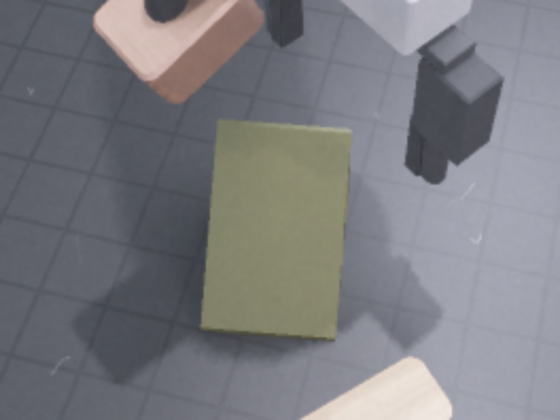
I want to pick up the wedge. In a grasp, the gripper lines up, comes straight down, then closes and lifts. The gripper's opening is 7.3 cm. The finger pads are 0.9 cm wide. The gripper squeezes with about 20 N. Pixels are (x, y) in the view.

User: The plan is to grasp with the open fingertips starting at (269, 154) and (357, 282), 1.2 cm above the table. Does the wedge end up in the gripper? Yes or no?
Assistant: No
